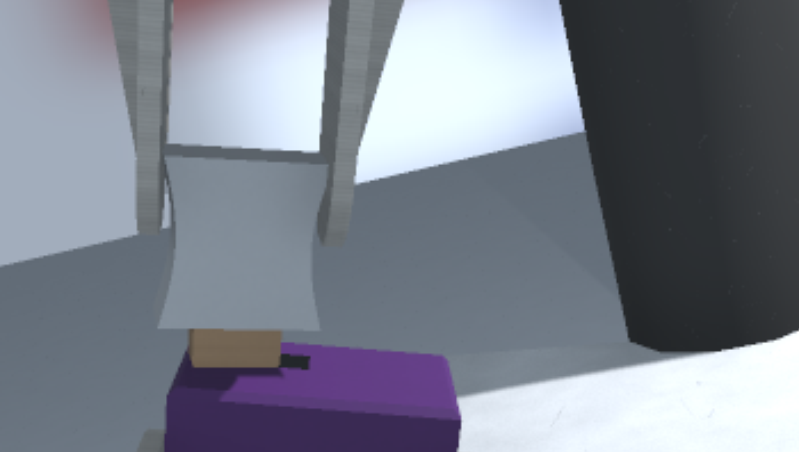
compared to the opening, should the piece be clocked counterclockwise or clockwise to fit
clockwise
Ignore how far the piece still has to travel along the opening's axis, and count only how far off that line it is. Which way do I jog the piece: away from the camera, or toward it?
away
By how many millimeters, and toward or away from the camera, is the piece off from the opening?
2.4 mm toward the camera.
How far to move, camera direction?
2.4 mm away from the camera.
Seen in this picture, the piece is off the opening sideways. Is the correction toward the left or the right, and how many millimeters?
Toward the right, 4.0 mm
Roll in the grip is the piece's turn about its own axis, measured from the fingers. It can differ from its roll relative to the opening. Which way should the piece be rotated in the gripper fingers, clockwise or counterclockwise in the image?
Clockwise
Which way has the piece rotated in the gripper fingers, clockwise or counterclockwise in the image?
Counterclockwise
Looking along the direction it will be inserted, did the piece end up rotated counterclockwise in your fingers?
Yes
